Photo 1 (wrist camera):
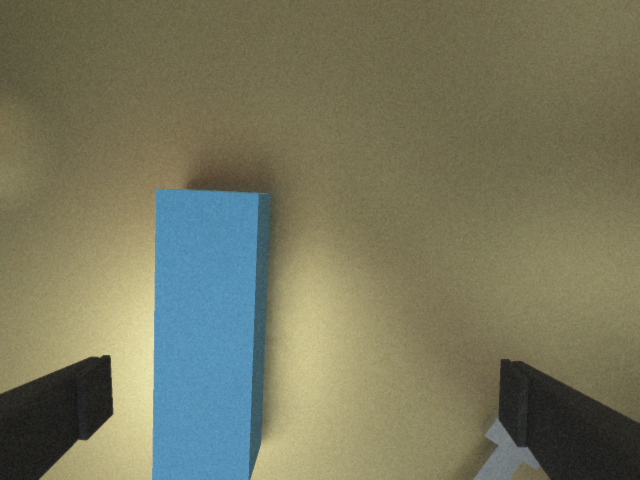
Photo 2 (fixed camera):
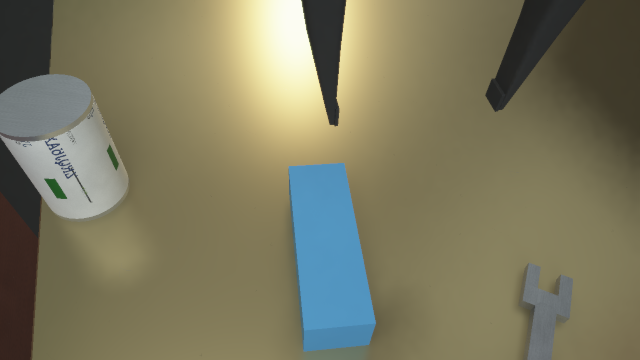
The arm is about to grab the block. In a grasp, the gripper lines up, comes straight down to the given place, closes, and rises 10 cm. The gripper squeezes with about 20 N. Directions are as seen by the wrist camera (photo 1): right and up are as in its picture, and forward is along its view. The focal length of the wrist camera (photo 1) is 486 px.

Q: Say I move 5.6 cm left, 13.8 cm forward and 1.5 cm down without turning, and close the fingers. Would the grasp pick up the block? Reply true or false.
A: true

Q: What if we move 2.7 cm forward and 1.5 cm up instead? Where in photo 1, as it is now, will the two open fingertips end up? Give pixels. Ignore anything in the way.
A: [146, 316] and [469, 318]

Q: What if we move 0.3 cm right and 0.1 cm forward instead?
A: [126, 383] and [509, 387]

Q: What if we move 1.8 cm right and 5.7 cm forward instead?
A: [218, 342] and [492, 344]

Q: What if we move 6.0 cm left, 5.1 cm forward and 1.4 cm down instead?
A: [14, 380] and [292, 383]

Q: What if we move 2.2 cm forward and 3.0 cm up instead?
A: [141, 274] and [473, 275]

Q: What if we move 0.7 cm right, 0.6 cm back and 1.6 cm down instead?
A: [131, 448] and [534, 455]

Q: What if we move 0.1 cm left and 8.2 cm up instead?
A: [108, 98] and [493, 94]
